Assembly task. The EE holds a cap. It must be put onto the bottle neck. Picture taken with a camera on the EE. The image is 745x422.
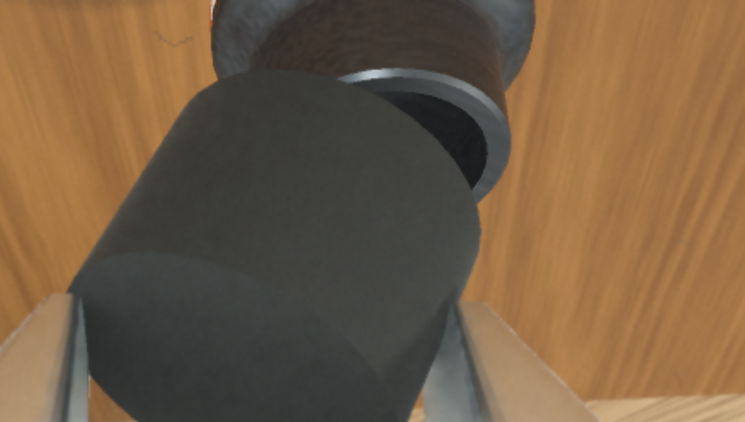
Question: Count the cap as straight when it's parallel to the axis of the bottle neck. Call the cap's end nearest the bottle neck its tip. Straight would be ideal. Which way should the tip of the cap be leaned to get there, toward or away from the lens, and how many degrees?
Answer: Toward the lens, 7°

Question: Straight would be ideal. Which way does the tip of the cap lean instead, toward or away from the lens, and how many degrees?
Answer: Away from the lens, 7°

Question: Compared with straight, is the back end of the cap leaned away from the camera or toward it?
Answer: Toward the camera

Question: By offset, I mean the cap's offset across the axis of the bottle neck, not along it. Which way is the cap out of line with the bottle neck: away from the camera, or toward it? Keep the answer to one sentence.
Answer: It is out of line toward the camera.

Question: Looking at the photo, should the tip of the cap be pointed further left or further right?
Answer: It should be pointed further left.

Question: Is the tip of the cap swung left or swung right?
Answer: It's swung right.

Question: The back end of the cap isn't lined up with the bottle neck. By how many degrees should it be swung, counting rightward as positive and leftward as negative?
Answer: +23°

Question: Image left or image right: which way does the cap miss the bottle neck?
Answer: Image left

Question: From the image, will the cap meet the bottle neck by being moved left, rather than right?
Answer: No

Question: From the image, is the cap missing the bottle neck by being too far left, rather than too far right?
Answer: Yes
